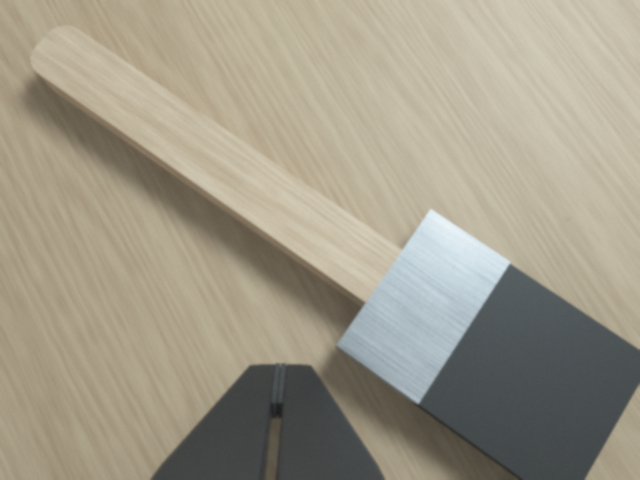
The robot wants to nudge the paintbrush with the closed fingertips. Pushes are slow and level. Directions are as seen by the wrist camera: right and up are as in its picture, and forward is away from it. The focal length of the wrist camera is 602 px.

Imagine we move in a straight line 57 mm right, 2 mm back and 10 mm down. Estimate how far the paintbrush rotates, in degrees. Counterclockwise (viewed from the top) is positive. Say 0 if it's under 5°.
8
